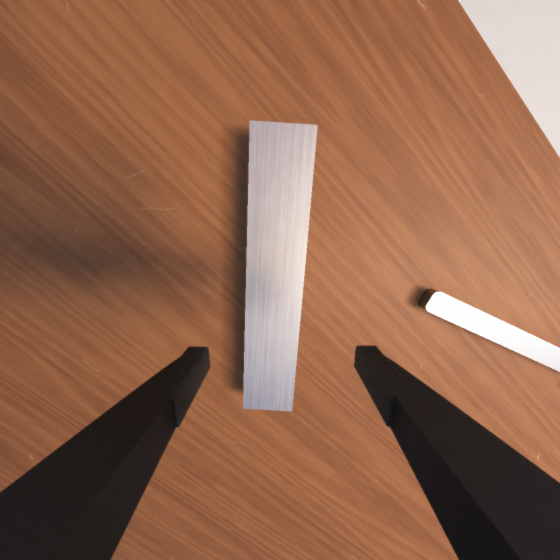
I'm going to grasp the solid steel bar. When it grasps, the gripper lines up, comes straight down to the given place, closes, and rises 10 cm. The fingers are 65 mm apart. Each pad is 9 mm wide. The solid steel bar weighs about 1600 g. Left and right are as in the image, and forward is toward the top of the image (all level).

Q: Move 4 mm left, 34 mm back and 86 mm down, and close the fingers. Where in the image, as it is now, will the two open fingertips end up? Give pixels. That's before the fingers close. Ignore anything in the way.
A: (240, 334) and (313, 333)

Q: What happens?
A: It swings in the fingers, since they grip too far from its center of mass.

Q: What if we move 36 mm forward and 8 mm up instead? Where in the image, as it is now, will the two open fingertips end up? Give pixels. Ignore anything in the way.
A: (195, 285) and (369, 284)

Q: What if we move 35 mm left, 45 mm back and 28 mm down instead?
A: (174, 393) and (277, 393)
